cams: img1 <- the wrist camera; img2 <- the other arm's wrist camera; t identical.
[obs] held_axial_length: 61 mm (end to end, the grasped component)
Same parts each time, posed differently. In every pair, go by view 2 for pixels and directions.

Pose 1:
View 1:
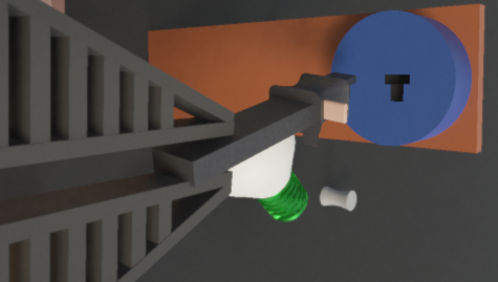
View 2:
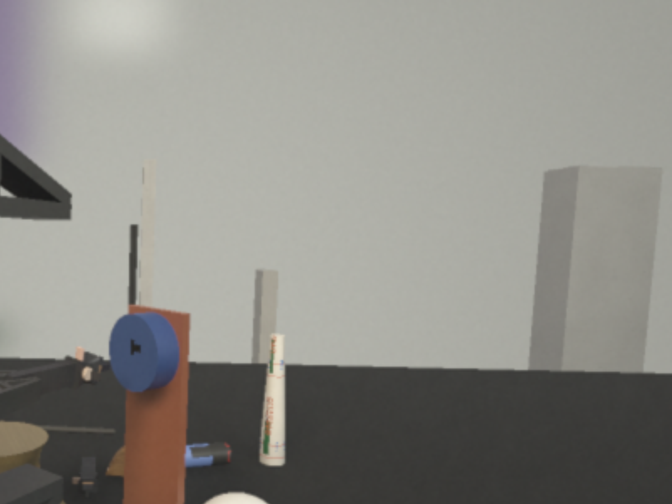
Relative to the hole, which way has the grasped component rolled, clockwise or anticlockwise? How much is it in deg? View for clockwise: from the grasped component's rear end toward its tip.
clockwise, 8 degrees
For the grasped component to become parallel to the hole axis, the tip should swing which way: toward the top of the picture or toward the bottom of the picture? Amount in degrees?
down, 4 degrees
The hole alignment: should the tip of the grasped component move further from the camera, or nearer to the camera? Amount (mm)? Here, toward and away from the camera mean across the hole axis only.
nearer, 2.4 mm
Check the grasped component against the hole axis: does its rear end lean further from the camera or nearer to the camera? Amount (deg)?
nearer, 12 degrees
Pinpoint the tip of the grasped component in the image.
[105, 364]
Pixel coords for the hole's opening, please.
[135, 348]

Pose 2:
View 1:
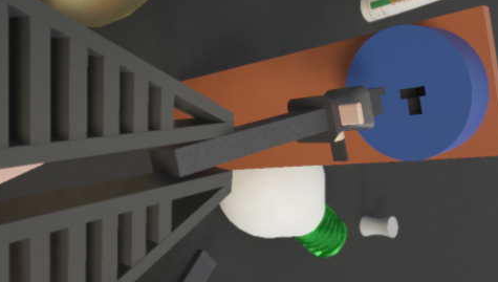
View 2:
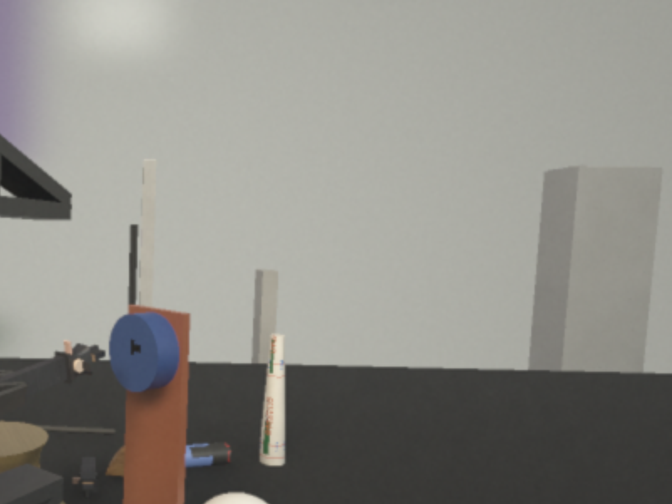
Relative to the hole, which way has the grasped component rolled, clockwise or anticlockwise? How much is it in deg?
clockwise, 2 degrees
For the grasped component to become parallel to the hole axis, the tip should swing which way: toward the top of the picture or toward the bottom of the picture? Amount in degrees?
down, 12 degrees
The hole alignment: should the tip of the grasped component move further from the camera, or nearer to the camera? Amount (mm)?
nearer, 1.6 mm
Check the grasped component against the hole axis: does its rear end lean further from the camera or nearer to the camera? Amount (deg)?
nearer, 3 degrees
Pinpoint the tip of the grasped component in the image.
[101, 352]
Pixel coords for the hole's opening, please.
[135, 348]

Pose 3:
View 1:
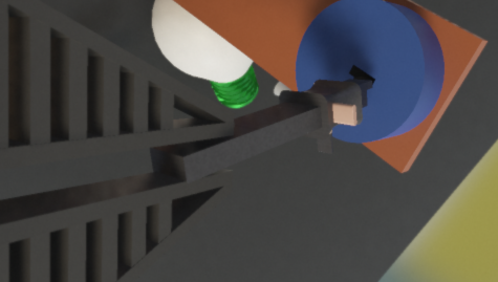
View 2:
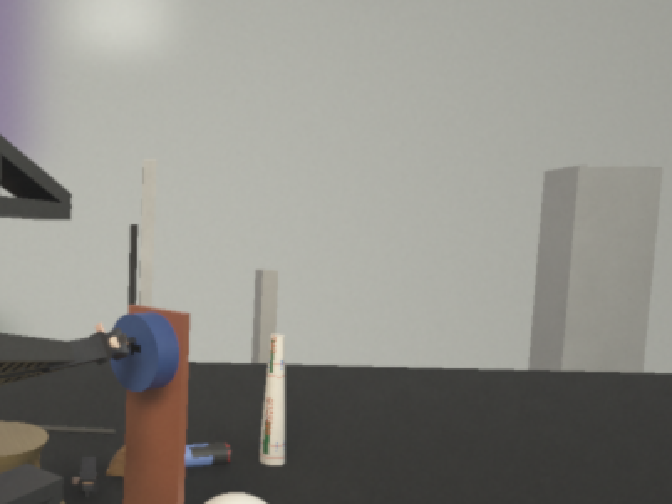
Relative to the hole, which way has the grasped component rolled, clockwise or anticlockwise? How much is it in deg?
anticlockwise, 28 degrees
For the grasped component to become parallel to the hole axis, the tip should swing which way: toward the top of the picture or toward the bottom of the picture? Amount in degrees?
down, 3 degrees
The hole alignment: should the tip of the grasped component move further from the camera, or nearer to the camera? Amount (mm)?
further, 1.0 mm
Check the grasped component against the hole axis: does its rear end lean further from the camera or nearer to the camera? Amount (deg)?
nearer, 12 degrees
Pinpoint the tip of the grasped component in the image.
[131, 341]
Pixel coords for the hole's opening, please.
[135, 348]

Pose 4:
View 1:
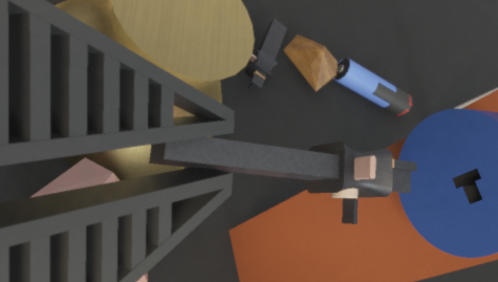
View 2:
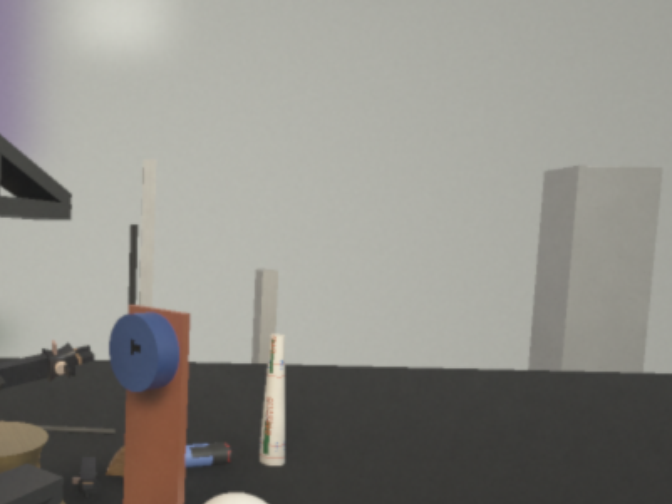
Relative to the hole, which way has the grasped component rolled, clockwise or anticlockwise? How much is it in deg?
clockwise, 18 degrees
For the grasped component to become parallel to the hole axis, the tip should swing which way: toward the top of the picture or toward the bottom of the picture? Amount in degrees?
down, 6 degrees
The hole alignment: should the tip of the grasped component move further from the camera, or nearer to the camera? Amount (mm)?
nearer, 4.6 mm
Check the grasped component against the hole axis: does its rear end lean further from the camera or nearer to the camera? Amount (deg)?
further, 13 degrees
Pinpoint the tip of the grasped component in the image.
[91, 354]
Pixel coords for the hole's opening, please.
[135, 348]
